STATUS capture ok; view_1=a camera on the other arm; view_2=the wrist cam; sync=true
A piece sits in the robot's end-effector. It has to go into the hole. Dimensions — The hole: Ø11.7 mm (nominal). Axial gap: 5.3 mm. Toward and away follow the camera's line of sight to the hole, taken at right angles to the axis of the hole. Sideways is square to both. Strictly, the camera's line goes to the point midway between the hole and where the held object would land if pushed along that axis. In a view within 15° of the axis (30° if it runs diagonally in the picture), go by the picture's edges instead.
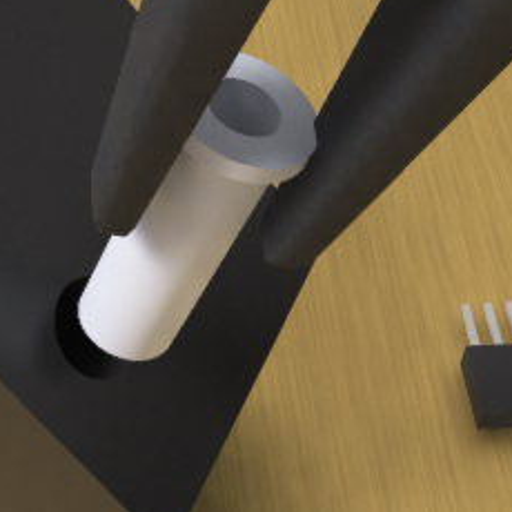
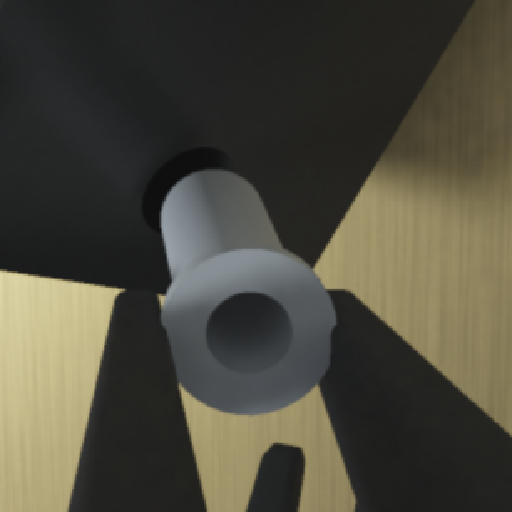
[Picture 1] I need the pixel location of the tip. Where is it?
(126, 318)
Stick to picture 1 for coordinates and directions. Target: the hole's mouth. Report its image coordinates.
(94, 327)
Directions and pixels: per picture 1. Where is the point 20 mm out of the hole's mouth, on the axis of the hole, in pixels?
(224, 296)
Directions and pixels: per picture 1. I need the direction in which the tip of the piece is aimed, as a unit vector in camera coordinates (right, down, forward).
[-0.31, 0.57, 0.76]
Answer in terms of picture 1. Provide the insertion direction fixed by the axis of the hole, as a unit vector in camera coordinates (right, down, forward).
[-0.65, 0.14, 0.75]
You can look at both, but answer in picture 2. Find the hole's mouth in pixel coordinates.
(189, 192)
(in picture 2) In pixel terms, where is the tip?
(212, 219)
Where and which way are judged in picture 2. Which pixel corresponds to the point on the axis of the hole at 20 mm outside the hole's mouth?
(283, 306)
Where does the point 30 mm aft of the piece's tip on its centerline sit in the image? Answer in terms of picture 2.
(245, 322)
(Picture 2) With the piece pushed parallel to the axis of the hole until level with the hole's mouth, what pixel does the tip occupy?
(189, 191)
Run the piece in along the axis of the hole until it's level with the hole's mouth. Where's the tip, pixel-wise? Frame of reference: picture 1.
(94, 326)
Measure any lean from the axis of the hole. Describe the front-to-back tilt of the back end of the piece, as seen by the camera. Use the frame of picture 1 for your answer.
Leaning toward the camera
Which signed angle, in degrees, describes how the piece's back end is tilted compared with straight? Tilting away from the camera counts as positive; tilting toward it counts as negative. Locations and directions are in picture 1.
-12°
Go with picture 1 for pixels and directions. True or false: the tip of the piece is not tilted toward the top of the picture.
True
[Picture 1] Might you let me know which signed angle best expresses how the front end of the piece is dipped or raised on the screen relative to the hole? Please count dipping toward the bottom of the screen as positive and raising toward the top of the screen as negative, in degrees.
+30°
